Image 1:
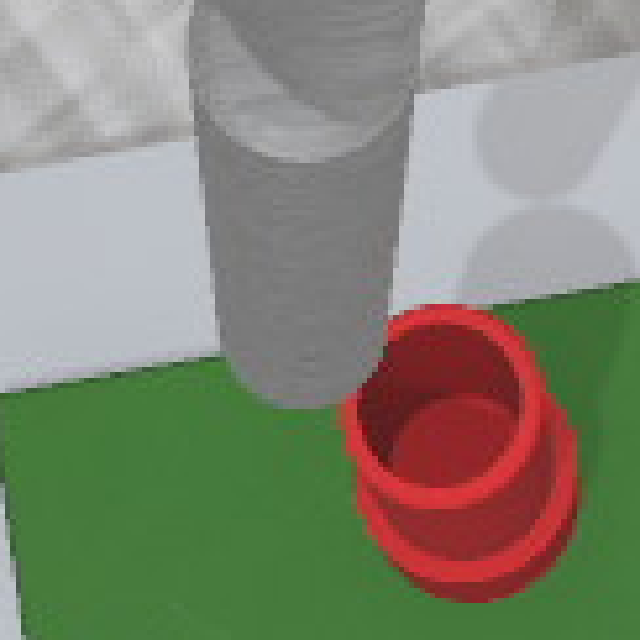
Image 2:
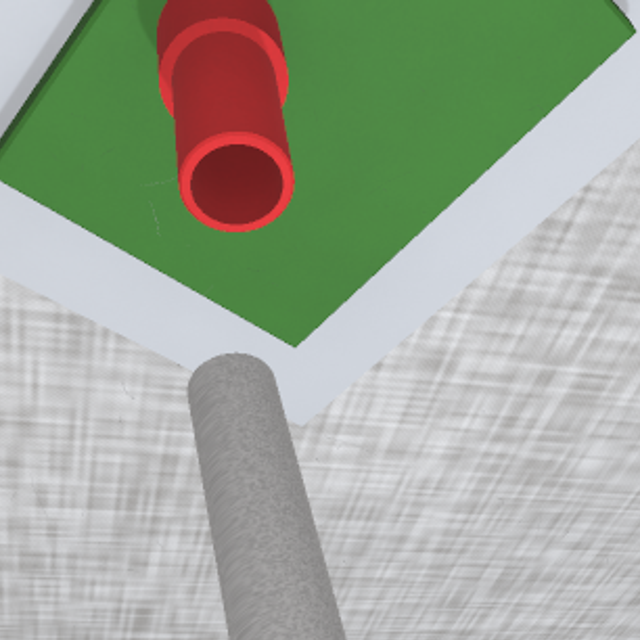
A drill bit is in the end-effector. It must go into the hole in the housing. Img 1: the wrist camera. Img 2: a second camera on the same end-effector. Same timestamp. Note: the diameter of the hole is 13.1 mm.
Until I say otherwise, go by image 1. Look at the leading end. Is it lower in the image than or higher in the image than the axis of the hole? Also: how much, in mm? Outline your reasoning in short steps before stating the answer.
Leading end at (302, 331), hole at (439, 405)
Gap along the axis ≈ 33.0 mm
Pushed straight in, it lands at (358, 432)
Its miss has a component of 25.2 px toward the bottom of the picture
Scale that way ≈ 12.6 px/mm
Offset = 25.2 / 12.6 = 2.0 mm
=> Lower, 2.0 mm
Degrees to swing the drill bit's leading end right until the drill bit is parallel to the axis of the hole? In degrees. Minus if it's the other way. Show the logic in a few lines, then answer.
Leading end at (302, 331)
30 mm back along its center line: (303, 168)
If it were straight, that would be at (227, 194)
The difference has a component of 74.8 px right
At about 18.32 px/mm, that's 74.8 / 18.32 = 4.1 mm
Its tail end leans asin(4.1 / 30) = 8° that way, so its leading end points left
=> 8
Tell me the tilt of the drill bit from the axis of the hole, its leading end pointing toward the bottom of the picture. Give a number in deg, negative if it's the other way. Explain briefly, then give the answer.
Leading end at (302, 331)
30 mm back along its center line: (303, 168)
If it were straight, that would be at (227, 194)
The difference has a component of 24.5 px toward the top of the picture
At about 18.59 px/mm, that's 24.5 / 18.59 = 1.3 mm
Its tail end leans asin(1.3 / 30) = 2° that way, so its leading end points toward the bottom of the picture
=> 2
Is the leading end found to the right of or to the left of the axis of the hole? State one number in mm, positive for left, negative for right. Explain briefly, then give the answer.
Leading end at (302, 331), hole at (439, 405)
Gap along the axis ≈ 33.0 mm
Pushed straight in, it lands at (358, 432)
Its miss has a component of 80.7 px left
Scale that way ≈ 12.52 px/mm
Offset = 80.7 / 12.52 = 6.4 mm
=> 6.4
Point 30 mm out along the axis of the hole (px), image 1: (403, 308)
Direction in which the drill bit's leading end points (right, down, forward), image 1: [0.00, 0.03, 1.00]
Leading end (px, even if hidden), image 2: (230, 383)
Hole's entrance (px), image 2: (237, 186)
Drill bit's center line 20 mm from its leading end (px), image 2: (255, 494)
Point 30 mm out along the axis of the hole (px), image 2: (255, 331)
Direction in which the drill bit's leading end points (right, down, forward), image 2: [-0.21, -0.71, 0.67]
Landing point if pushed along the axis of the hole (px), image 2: (214, 221)
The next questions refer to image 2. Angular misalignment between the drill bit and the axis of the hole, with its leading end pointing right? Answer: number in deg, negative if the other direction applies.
-4
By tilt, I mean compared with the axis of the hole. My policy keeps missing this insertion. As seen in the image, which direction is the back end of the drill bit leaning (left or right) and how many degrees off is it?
Right, 4 degrees
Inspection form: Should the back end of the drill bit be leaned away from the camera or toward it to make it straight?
The back end should be leaned 7° away from the camera.
